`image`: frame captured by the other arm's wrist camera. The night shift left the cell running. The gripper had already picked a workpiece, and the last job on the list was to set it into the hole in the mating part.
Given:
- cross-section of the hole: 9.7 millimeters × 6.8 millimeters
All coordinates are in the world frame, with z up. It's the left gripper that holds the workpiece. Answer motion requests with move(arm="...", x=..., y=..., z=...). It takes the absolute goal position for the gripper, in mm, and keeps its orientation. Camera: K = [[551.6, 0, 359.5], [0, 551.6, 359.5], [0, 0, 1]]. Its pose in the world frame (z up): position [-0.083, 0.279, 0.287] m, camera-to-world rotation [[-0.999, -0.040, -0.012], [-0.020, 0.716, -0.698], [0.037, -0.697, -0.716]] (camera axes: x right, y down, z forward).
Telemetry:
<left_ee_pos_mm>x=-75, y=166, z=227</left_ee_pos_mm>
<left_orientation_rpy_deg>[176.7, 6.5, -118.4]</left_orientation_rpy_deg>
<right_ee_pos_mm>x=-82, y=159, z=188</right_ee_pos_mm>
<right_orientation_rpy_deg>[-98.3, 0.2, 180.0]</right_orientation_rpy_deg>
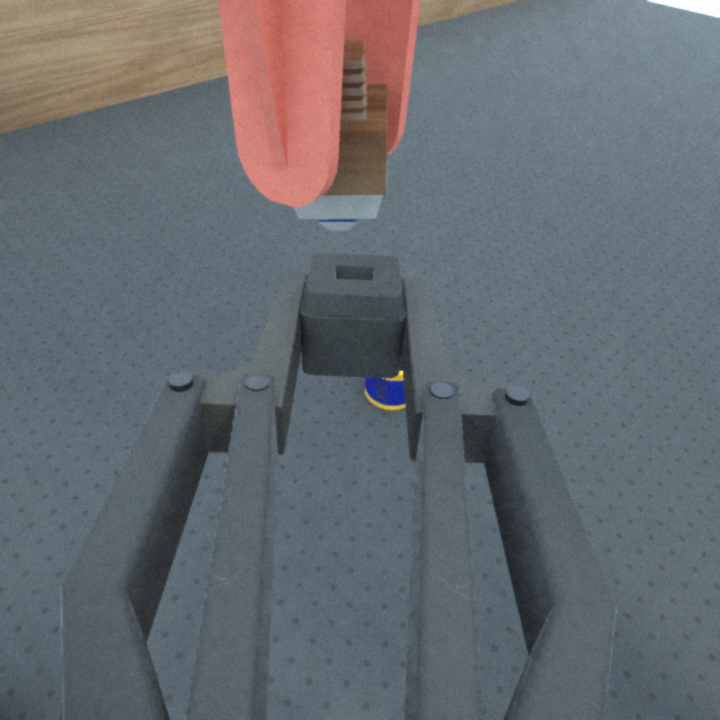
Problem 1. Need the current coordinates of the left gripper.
x=-75, y=166, z=227
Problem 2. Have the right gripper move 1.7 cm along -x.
move(arm="right", x=-99, y=159, z=188)
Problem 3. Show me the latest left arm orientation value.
[176.7, 6.5, -118.4]
